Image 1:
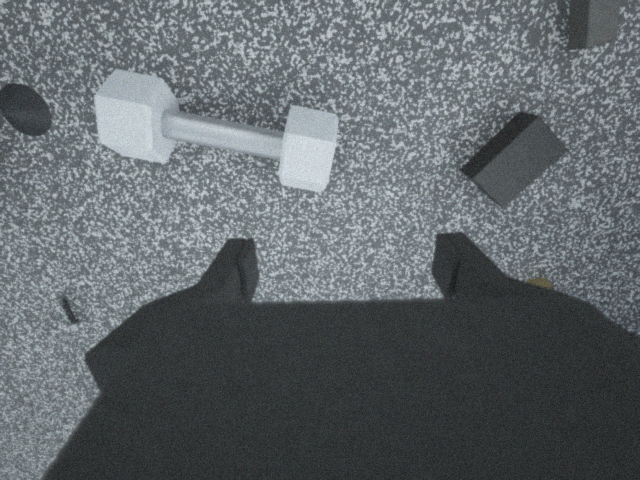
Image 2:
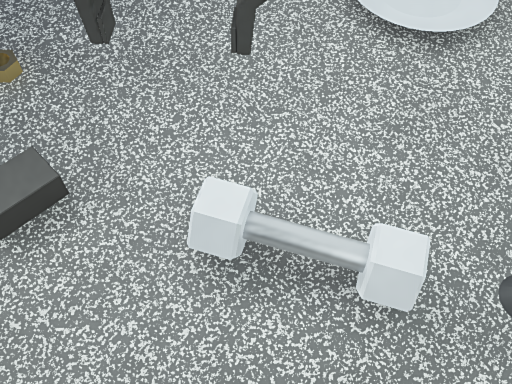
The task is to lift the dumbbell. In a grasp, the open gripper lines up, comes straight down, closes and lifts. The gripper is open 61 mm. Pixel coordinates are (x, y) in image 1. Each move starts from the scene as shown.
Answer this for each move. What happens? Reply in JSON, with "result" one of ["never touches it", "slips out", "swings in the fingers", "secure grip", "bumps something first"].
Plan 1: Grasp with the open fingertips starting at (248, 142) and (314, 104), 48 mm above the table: {"result": "slips out"}
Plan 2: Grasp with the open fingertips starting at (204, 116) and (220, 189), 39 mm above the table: {"result": "slips out"}
